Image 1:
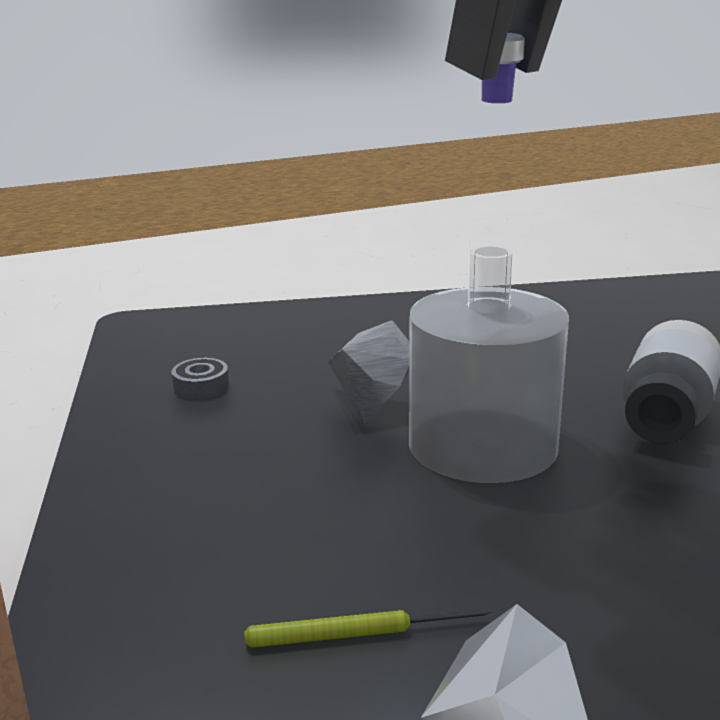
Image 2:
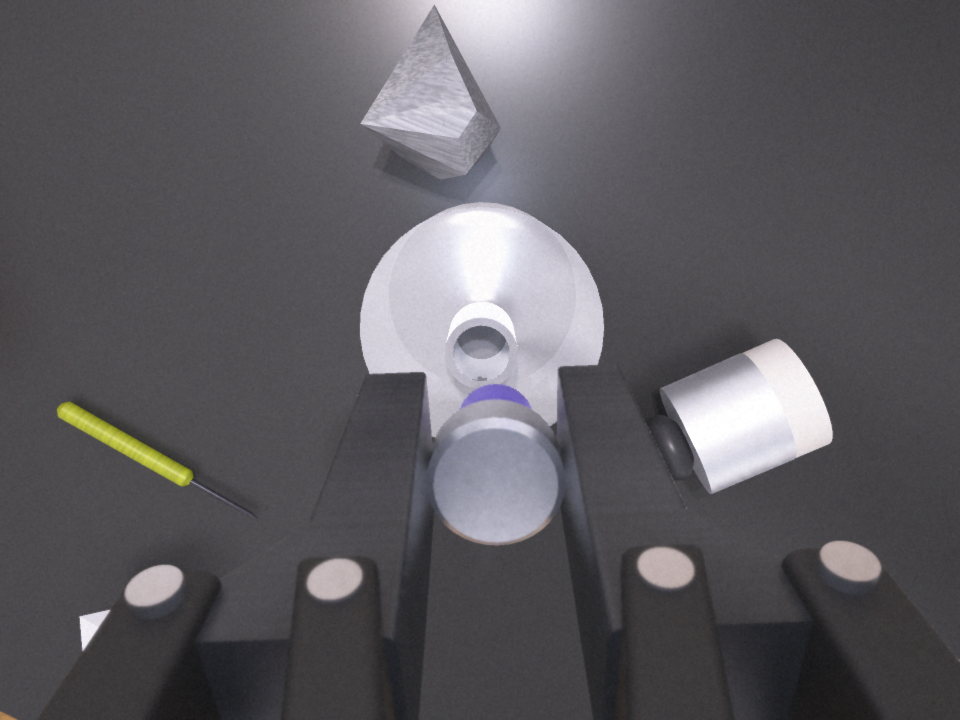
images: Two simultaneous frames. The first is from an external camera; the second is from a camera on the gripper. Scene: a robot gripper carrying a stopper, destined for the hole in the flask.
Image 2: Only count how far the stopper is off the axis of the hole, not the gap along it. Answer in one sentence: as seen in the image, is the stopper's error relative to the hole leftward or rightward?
Its error is rightward.

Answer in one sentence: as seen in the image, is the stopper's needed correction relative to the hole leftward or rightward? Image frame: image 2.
Its needed correction is leftward.

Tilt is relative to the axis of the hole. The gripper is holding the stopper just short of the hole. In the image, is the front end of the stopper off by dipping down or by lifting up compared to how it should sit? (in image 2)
up

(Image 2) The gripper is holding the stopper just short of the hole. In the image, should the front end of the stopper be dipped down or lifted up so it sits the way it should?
down

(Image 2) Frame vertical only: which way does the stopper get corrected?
Toward the bottom
